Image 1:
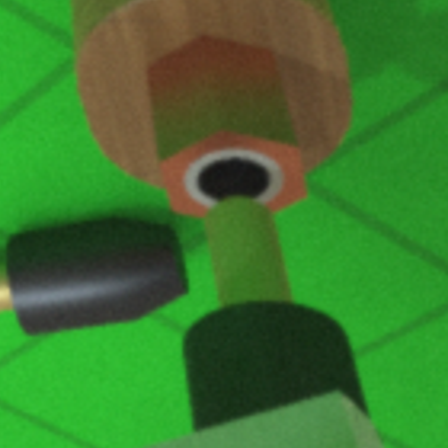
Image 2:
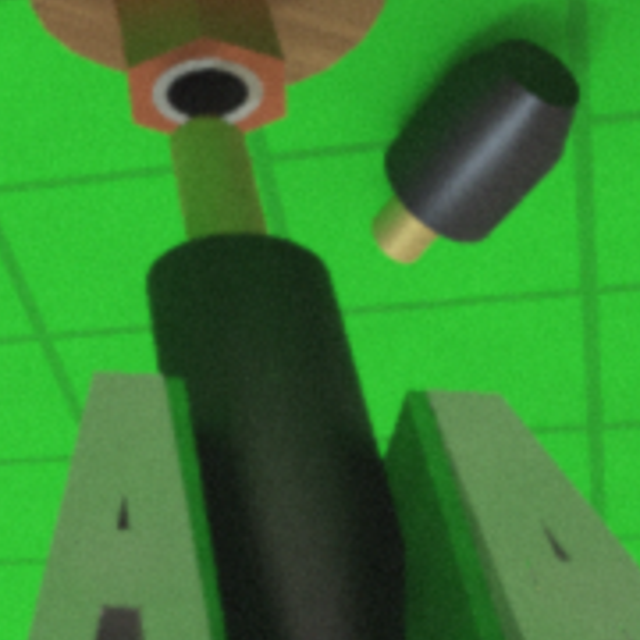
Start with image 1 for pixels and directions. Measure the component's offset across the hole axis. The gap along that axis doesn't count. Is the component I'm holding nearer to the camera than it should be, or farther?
It's nearer than it should be.
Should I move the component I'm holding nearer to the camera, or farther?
I should move it farther.
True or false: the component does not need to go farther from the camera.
False
